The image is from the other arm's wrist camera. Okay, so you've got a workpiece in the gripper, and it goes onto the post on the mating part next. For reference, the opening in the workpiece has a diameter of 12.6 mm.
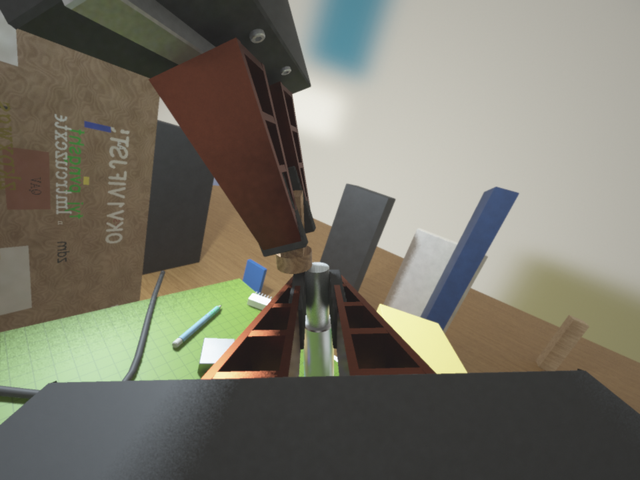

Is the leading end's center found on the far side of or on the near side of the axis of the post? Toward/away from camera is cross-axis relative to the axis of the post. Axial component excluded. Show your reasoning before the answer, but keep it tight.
Leading end at [294, 265], post at [316, 267]
Gap along the axis ≈ 0.5 mm
Pushed straight on, it lands at [294, 266]
Its miss has a component of 1.8 px to the far side
Scale that way ≈ 0.85 px/mm
Offset = 1.8 / 0.85 = 2.1 mm
So: far side
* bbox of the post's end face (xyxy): [304, 262, 329, 272]
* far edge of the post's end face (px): [316, 262]
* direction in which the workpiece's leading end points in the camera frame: [0.02, 0.93, 0.36]
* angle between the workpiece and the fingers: 16 degrees
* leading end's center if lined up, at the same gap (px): [316, 266]
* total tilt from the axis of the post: 2 degrees
